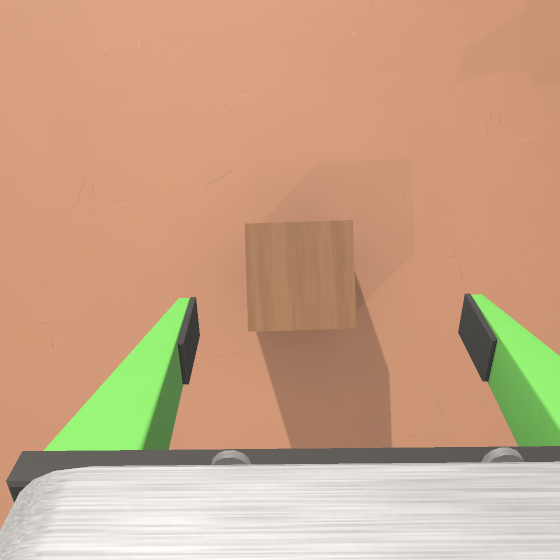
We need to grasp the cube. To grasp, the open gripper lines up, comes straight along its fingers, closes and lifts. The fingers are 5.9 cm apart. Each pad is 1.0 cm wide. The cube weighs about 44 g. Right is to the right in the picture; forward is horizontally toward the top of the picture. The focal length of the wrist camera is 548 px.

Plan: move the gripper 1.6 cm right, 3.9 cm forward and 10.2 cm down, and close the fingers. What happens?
A finger hits the cube on the way in.

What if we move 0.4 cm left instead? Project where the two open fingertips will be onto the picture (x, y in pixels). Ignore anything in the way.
[178, 316] and [441, 313]

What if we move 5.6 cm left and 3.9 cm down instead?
[30, 309] and [229, 307]

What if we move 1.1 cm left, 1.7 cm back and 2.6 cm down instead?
[173, 373] and [390, 371]

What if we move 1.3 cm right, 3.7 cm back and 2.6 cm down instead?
[259, 447] and [477, 445]

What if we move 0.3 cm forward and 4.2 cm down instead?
[220, 299] and [415, 297]

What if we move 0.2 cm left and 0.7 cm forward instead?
[188, 284] and [451, 281]
